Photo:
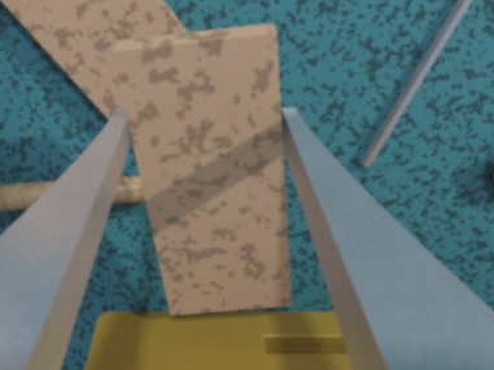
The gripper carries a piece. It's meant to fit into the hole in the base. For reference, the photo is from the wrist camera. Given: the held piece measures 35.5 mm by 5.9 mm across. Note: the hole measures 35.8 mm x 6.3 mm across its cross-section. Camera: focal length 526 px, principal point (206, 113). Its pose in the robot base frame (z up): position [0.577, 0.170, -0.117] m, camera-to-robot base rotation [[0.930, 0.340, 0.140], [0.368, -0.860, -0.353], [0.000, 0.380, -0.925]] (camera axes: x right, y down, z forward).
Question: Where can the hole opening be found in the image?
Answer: (327, 344)
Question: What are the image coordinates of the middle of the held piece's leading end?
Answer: (230, 303)
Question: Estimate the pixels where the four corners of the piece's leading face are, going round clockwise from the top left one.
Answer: (171, 300), (288, 290), (291, 305), (170, 316)
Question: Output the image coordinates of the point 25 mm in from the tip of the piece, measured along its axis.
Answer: (221, 239)
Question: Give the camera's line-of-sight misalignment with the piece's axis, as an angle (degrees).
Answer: 41
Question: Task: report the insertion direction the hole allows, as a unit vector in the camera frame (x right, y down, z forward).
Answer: [0.00, 0.92, 0.38]
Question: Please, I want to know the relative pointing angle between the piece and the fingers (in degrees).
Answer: 82
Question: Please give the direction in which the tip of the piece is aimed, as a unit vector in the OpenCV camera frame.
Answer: [0.12, 0.87, 0.48]
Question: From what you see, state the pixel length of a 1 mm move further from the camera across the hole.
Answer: 2.7
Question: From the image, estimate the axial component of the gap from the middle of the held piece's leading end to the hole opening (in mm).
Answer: 8
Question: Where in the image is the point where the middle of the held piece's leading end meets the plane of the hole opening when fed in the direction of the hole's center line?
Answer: (229, 323)
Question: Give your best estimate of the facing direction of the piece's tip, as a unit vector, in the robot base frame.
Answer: [0.47, -0.87, -0.12]
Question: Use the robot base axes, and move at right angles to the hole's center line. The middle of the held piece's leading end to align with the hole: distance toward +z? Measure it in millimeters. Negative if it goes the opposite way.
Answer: +8
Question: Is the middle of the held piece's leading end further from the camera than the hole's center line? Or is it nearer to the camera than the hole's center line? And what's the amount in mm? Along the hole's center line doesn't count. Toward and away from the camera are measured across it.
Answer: 3 mm further
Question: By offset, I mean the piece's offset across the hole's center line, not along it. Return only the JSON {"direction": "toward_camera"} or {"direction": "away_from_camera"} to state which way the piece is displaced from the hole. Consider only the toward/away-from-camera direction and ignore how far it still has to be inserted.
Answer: {"direction": "away_from_camera"}
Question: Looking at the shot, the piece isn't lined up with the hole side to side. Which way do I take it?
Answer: Right
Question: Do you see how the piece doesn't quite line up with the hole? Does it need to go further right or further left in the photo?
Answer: It needs to go further right.
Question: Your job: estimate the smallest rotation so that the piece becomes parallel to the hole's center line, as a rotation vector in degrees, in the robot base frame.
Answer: [-6, -3, -7]
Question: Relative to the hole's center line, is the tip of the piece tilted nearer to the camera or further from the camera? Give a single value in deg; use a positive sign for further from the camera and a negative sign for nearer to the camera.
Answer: +8
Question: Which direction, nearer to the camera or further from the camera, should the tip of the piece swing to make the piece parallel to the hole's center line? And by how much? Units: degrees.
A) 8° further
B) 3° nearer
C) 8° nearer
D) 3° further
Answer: C
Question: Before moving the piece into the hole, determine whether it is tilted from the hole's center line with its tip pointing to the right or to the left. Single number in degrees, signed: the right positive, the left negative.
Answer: +5
